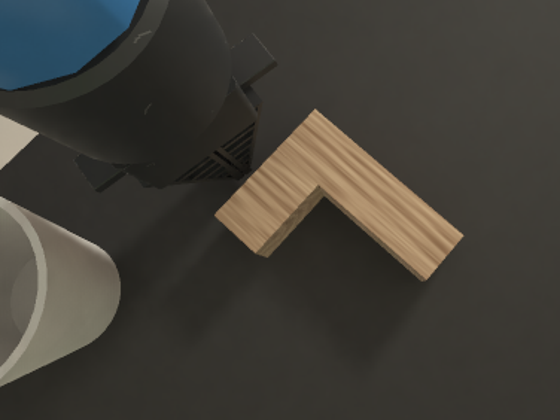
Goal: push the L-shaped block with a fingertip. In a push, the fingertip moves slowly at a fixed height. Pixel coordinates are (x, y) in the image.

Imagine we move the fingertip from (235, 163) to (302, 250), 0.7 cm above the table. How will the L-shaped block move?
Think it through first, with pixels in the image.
In the image, it goes mostly down.
The center of mass is at (339, 199).
The push's line passes left of the center of mass.
Pushing down, left of the center of mass, turns it counterclockwise.
Answer: It slides, and turns counterclockwise by about 35° (seen from above).
